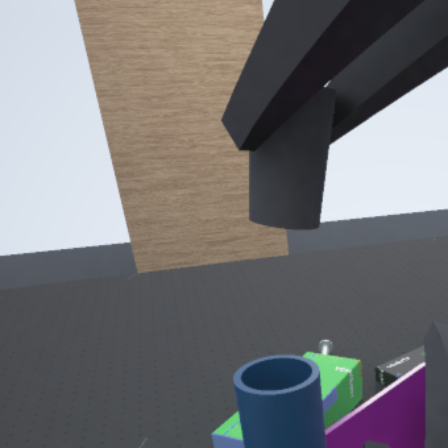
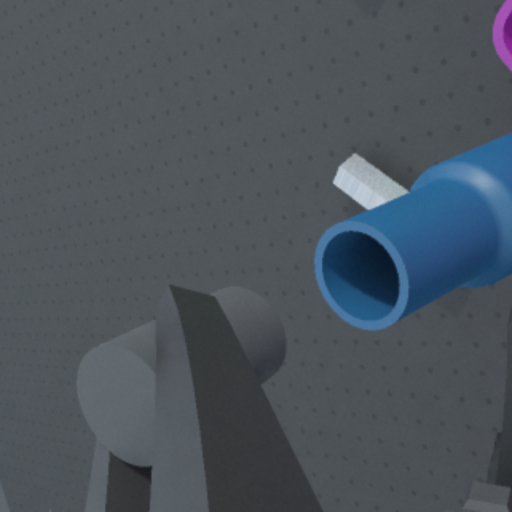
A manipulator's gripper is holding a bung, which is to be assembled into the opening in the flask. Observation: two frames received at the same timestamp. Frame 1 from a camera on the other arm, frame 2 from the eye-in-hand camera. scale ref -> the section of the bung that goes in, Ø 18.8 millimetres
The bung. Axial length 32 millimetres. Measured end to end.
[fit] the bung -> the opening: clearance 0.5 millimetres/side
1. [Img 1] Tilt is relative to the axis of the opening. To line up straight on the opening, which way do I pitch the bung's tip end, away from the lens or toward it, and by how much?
Away from the lens, 1.7°
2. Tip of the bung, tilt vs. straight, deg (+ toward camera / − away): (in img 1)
1.7°
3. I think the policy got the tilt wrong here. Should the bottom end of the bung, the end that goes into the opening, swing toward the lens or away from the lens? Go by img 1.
away
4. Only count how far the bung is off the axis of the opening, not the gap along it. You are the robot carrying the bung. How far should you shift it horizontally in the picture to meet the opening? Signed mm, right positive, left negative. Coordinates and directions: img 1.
-6.6 mm
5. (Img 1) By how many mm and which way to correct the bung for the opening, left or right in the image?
6.6 mm left
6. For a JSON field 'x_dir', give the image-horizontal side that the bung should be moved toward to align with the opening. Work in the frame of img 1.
left
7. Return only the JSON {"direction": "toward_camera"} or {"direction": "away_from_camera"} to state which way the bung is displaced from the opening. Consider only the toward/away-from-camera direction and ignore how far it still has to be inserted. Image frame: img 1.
{"direction": "away_from_camera"}
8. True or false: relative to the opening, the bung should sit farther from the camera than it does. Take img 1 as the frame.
False
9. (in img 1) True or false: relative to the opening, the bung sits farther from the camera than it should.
True
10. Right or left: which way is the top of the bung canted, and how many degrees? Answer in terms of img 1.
Right, 9.8 degrees
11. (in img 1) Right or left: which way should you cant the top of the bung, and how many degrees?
Left, 9.8 degrees
